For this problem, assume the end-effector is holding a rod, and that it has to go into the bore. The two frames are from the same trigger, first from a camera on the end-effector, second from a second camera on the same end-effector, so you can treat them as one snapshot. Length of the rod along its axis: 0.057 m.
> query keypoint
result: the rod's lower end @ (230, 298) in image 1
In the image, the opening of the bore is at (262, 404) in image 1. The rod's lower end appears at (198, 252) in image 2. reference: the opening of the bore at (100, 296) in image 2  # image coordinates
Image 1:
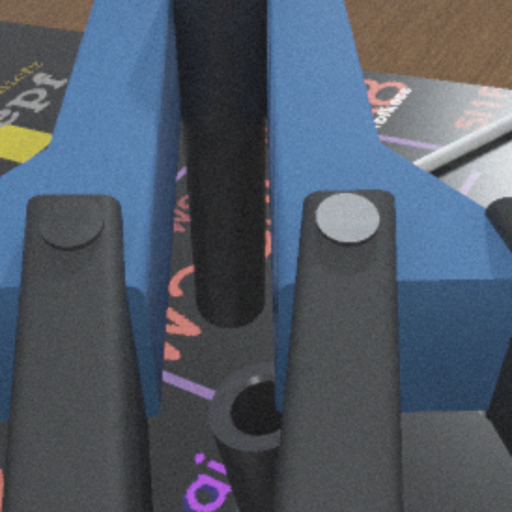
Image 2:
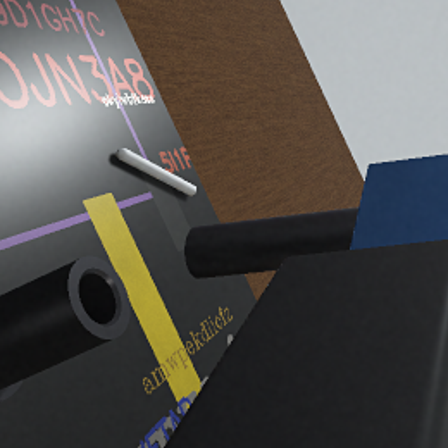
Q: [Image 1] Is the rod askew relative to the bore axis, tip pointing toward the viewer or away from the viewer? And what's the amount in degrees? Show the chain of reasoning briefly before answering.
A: If it were straight, the rod would be seen about 49° from end-on
It's seen about 35° from end-on
Its rear end leans 49 - 35 = 14° toward the viewer, so its tip points away from the viewer
Final answer: away, 14°
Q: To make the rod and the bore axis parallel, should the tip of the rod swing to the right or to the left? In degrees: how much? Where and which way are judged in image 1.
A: right, 9°
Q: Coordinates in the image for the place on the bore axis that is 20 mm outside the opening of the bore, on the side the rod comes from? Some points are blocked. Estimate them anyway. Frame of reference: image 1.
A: (232, 305)
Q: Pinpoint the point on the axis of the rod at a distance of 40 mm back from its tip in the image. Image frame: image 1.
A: (222, 83)
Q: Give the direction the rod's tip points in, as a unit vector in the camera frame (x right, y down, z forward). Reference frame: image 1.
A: [-0.01, 0.75, 0.66]
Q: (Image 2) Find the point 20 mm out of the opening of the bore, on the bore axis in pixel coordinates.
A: (192, 255)
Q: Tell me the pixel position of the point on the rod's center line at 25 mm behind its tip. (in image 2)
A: (326, 237)
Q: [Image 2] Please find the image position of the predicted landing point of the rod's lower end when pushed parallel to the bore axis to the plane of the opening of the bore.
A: (100, 296)
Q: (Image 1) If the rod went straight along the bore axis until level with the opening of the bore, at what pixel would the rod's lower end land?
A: (262, 404)
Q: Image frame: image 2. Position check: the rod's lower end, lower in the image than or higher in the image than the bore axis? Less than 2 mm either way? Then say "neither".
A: neither
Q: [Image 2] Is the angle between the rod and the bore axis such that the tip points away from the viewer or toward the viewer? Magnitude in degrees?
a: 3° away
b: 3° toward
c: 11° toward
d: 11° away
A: a
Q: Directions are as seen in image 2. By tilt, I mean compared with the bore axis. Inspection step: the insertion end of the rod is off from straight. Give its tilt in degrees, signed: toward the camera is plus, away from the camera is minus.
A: -3°
